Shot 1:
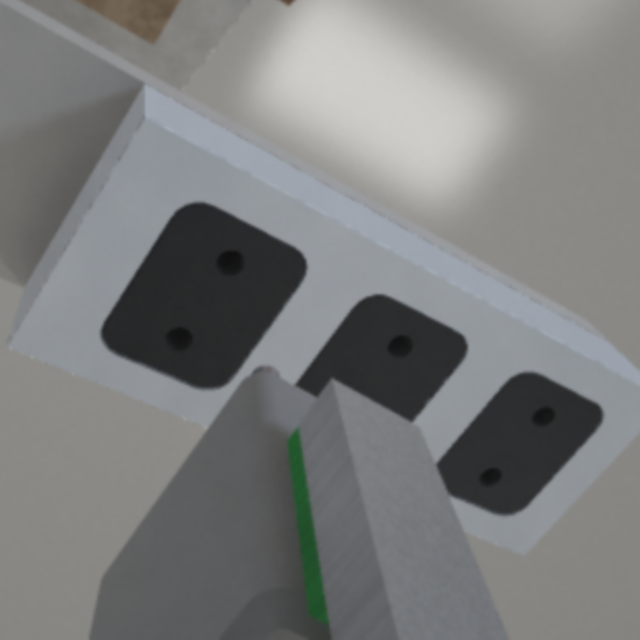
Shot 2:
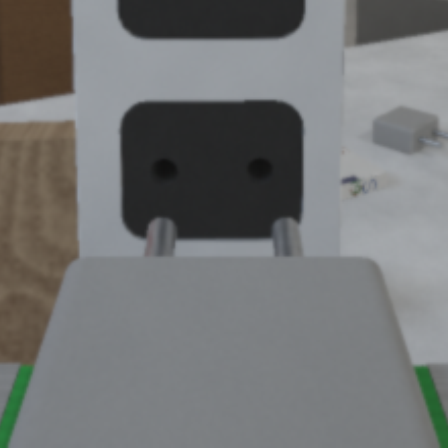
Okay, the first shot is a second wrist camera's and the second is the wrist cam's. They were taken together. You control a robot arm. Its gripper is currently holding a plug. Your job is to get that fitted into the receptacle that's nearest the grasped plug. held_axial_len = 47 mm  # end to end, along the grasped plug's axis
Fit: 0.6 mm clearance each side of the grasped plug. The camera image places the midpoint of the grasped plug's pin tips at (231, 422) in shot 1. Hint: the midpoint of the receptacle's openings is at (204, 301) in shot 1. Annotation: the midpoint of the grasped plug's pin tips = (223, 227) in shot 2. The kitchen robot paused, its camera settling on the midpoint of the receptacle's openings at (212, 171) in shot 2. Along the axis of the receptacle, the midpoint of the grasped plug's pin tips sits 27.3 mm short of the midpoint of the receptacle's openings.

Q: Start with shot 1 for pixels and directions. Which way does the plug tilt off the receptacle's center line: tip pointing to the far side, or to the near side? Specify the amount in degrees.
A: Far side, 6°
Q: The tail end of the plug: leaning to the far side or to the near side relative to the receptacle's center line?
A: Near side
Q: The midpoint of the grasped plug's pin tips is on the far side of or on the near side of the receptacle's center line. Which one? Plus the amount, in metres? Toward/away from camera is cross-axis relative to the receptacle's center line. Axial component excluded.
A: Far side, 0.004 m
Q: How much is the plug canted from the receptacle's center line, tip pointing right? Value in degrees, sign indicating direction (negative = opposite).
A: 6
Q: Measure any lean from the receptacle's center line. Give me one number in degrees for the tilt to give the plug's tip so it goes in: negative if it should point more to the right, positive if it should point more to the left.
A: +6°
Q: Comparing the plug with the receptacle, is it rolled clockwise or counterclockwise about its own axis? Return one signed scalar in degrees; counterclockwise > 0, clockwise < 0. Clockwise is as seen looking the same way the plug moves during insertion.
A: 0
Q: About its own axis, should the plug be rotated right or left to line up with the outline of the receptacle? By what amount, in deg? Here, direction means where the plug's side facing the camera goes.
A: 0°
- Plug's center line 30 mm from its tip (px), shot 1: (233, 608)
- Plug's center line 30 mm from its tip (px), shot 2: (223, 409)
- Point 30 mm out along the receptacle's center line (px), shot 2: (211, 259)
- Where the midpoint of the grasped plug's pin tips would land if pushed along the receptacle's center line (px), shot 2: (222, 154)
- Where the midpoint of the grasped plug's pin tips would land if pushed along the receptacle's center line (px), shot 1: (214, 317)
